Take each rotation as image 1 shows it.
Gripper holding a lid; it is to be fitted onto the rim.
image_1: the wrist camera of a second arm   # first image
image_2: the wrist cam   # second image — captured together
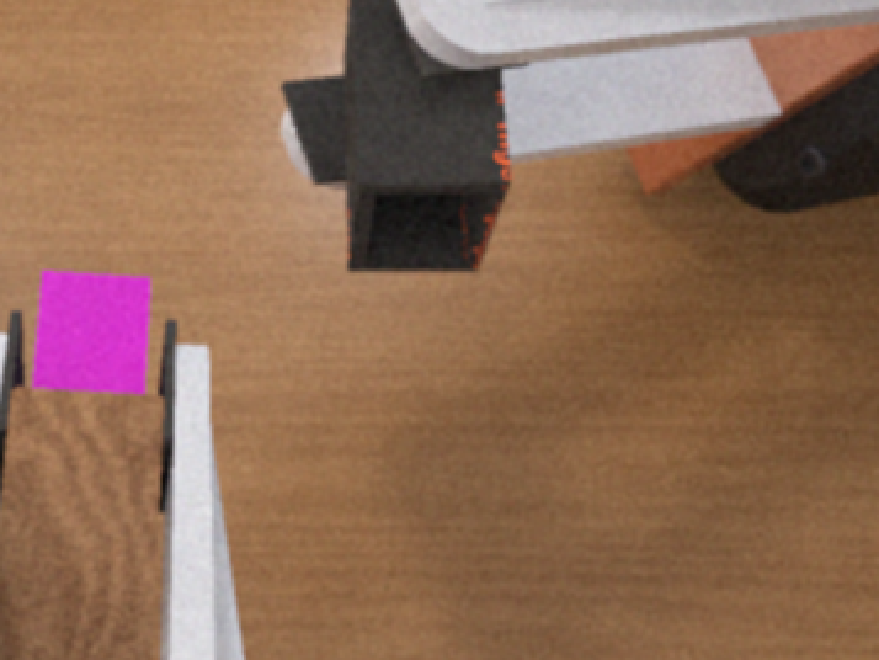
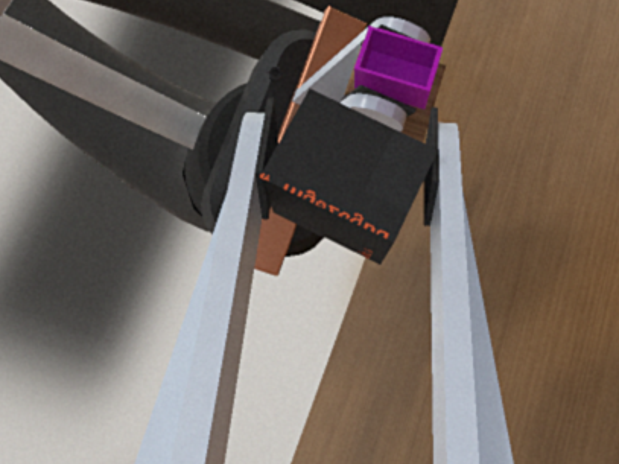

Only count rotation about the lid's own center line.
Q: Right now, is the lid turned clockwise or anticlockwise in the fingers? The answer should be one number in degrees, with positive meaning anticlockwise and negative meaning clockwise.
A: 23
